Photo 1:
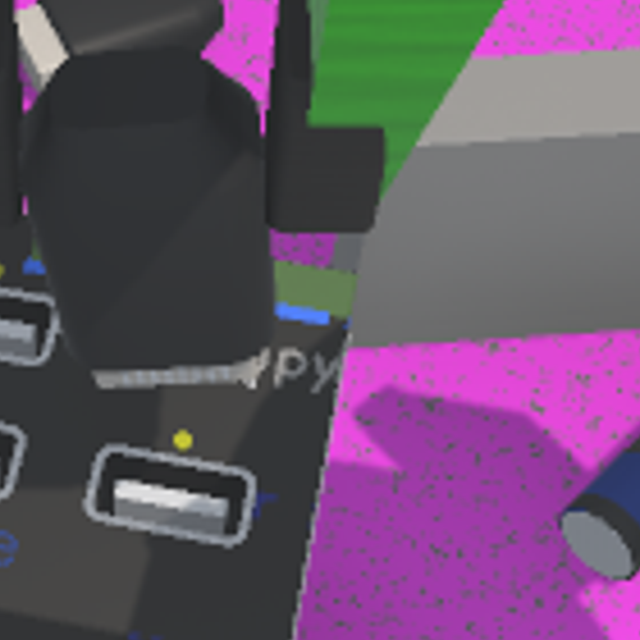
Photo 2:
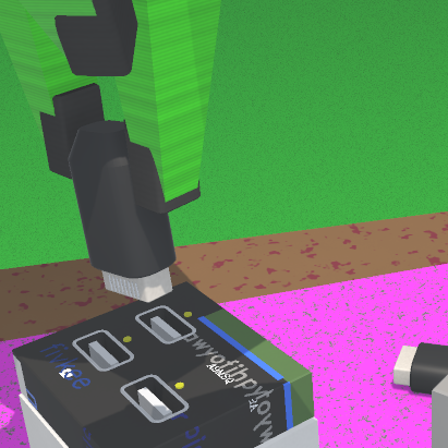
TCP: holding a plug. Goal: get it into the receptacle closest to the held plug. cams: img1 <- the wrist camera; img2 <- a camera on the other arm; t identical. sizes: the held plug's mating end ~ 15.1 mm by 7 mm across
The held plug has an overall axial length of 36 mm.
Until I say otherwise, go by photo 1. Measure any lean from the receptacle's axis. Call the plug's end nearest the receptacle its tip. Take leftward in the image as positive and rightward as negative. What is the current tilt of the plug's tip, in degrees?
-7°
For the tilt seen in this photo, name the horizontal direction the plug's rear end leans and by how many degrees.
Left, 7°
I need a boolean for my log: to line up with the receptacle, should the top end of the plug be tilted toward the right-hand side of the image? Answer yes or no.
yes
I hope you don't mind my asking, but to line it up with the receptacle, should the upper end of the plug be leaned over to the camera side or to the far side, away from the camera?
Camera side
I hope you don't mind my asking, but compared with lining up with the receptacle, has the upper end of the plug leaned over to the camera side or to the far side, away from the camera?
Far side
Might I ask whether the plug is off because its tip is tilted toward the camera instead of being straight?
Yes
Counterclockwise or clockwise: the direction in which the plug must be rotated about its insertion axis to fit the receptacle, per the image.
clockwise
